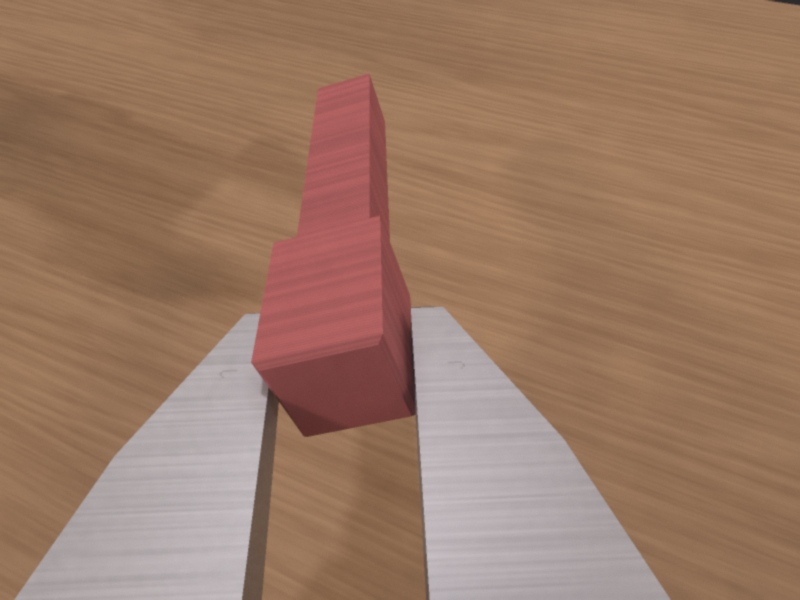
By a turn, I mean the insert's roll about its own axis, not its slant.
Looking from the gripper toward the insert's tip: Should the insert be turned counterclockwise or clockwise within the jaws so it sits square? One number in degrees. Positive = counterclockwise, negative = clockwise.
-15
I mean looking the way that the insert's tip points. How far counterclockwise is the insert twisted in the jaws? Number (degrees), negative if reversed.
+15
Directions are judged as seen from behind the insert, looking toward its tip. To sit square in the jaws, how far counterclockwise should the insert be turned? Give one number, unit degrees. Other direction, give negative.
-15
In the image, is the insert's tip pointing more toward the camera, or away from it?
away
